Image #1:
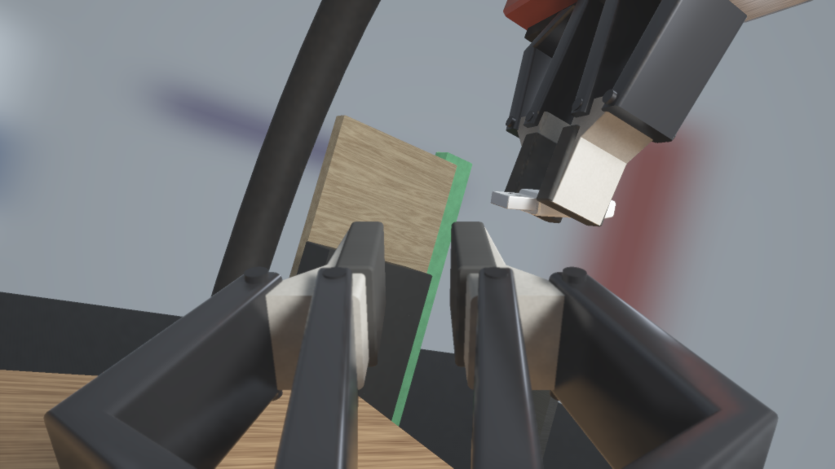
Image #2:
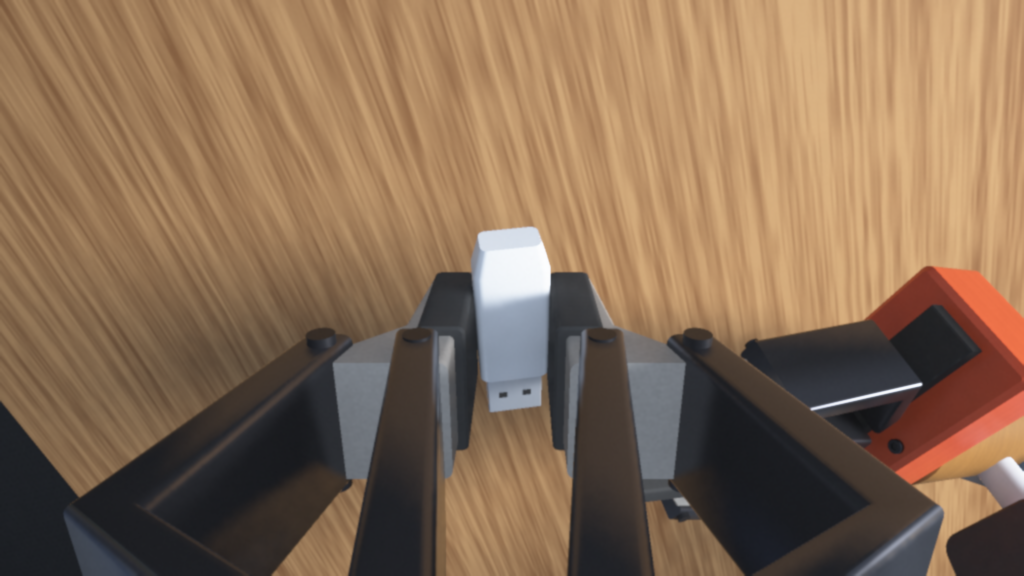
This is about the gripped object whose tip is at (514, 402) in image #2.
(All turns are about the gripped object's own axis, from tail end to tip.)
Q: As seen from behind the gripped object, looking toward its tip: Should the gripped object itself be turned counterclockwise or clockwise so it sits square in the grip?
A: Clockwise
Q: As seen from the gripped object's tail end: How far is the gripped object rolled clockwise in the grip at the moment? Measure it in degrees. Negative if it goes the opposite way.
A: -9
